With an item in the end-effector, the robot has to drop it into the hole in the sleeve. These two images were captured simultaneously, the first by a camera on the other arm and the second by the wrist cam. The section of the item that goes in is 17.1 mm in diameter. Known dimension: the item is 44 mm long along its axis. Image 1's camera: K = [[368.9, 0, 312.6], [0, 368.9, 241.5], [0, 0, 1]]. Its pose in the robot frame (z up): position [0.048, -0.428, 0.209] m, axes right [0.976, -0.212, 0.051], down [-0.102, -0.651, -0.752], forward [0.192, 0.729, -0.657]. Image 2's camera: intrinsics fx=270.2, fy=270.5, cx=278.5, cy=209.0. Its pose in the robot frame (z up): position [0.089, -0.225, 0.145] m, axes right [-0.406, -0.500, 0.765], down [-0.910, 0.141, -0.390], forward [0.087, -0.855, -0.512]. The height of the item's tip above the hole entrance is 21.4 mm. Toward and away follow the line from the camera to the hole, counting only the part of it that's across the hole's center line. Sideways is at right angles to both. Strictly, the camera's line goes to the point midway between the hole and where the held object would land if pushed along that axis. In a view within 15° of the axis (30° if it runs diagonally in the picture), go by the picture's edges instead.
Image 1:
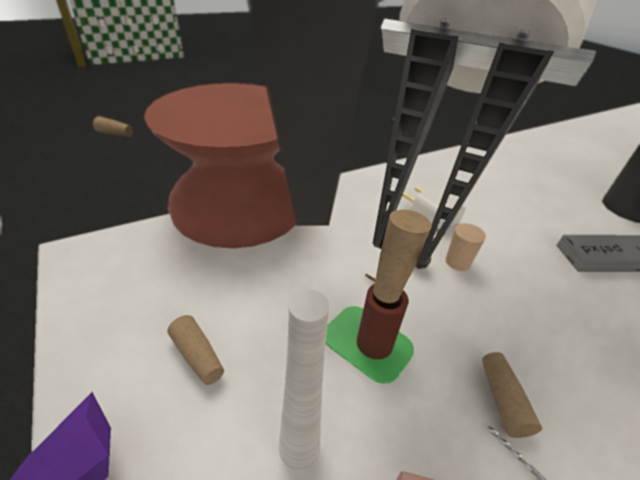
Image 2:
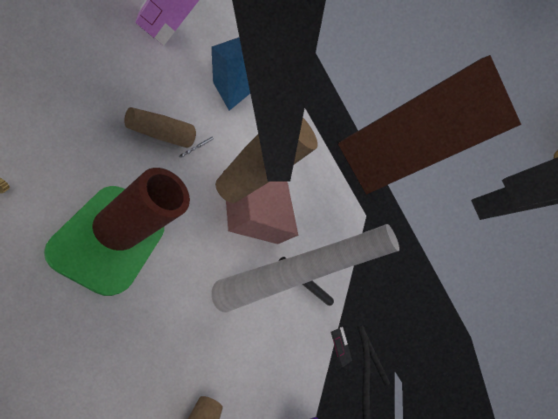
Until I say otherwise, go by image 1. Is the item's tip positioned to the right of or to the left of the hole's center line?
left

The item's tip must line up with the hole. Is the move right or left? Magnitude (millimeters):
1.2 mm right

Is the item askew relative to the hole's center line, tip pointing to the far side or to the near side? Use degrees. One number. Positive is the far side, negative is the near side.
-6

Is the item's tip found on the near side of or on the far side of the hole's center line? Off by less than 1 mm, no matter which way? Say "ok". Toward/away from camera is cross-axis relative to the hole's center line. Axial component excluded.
near side

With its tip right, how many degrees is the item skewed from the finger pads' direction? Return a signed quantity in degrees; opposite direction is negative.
-2

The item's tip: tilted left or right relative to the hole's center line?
left

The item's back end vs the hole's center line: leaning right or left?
right
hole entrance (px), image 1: [387, 297]
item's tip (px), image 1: [386, 293]
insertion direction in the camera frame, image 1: [-0.05, 0.75, 0.66]
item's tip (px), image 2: [228, 189]
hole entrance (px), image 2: [166, 192]
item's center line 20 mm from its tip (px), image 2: [257, 164]
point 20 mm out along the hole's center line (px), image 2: [193, 171]
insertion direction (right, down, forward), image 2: [-0.77, 0.39, 0.51]
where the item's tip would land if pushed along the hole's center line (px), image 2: [198, 208]
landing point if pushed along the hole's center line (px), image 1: [379, 319]

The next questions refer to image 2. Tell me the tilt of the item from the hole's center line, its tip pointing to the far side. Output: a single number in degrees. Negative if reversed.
1
